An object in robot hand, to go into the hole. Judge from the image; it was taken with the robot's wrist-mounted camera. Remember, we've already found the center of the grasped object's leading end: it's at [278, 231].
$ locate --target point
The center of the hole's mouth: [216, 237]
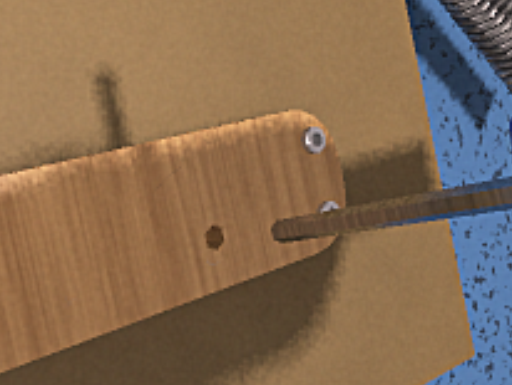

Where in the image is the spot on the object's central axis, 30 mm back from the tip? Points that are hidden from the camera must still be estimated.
[459, 201]
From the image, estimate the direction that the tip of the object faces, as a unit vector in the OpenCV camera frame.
[-0.51, 0.17, 0.84]
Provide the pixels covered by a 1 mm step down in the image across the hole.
6.8
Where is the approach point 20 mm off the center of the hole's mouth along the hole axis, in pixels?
[313, 236]
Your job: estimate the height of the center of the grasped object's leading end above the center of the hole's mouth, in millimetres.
10.6 mm
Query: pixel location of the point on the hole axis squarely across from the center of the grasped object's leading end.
[264, 236]
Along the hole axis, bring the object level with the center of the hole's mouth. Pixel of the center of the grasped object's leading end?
[230, 232]
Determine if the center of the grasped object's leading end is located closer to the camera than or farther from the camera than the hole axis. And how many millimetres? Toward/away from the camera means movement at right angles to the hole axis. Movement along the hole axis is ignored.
farther, 2.7 mm
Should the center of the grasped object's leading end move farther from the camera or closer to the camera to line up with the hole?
closer
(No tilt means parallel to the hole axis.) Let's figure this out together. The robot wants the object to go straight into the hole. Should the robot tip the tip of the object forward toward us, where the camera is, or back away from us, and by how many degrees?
Forward toward us, 2.7 degrees.
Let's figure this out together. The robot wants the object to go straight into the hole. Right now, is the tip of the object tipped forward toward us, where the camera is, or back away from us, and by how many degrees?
Back away from us, 2.7 degrees.
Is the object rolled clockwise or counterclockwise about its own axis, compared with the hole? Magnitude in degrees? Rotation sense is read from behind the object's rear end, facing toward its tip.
Hard to tell from this view: probably between 6.0° clockwise and 28.0° counterclockwise. I'd look again from closer, or from another side.
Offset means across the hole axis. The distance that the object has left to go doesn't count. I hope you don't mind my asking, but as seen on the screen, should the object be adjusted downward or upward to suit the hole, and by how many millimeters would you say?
Downward, 0.7 mm
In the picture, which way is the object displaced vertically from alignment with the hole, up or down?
Up
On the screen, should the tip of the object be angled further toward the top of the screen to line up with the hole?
Yes
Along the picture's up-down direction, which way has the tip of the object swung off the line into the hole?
Downward
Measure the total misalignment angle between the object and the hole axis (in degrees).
6.0°
